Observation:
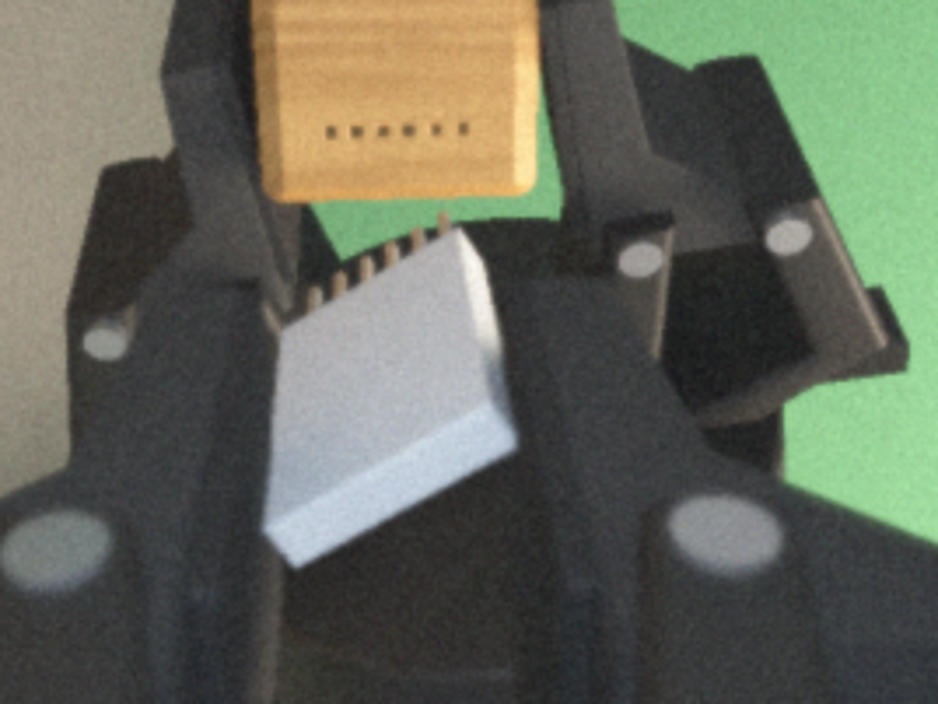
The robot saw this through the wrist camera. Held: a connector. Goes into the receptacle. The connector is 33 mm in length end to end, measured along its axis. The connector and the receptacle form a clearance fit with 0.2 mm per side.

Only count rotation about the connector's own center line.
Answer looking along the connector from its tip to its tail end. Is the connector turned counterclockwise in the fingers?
no
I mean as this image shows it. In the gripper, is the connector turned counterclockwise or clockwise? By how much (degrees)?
31 deg counterclockwise
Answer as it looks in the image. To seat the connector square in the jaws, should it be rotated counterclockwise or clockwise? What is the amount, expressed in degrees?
31 deg clockwise
